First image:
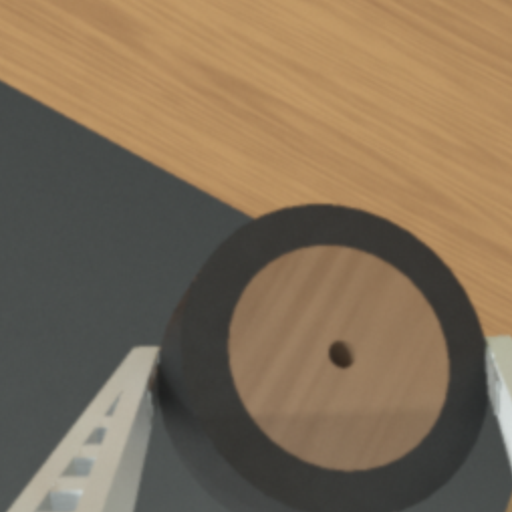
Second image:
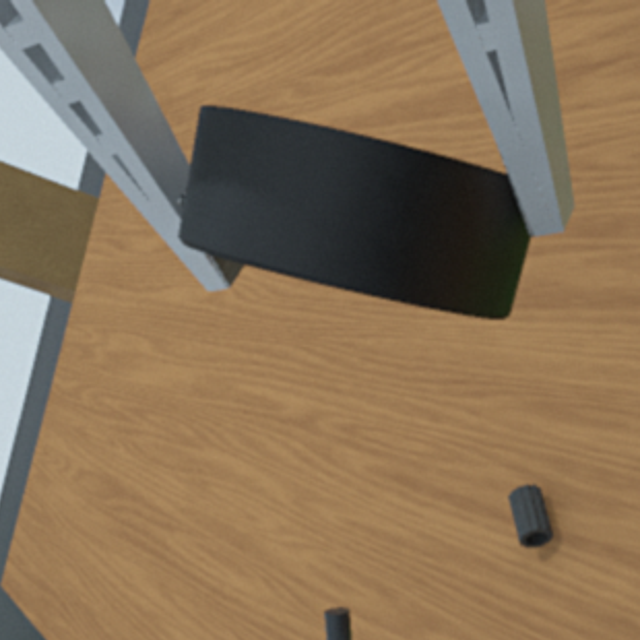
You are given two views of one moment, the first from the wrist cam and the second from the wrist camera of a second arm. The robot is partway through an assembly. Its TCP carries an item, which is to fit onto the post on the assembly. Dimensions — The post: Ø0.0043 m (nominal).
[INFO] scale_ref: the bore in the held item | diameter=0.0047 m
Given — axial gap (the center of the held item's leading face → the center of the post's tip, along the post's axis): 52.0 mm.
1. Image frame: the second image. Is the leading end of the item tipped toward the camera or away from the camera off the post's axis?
away
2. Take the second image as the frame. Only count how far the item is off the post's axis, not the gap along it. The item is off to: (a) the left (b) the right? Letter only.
b
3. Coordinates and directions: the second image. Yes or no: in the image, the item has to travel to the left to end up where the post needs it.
Yes
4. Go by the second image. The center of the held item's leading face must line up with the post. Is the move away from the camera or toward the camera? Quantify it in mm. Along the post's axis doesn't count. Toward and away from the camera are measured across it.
4.4 mm toward
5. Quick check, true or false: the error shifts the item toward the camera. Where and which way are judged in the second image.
False
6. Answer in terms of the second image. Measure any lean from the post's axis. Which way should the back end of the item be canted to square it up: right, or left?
It should be canted left.
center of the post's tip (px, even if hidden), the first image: (289, 450)
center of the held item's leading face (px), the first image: (304, 385)
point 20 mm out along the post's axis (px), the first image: (291, 441)
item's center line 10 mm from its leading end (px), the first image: (323, 369)
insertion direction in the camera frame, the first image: [-0.04, 0.23, 0.97]
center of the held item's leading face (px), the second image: (344, 280)
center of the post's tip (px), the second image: (337, 610)
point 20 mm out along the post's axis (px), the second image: (327, 490)
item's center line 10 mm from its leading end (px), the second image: (359, 214)
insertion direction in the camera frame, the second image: [0.08, 0.96, 0.27]
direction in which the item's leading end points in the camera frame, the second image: [-0.22, 0.92, 0.33]
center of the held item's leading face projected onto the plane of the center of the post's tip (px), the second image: (367, 601)
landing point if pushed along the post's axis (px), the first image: (297, 421)
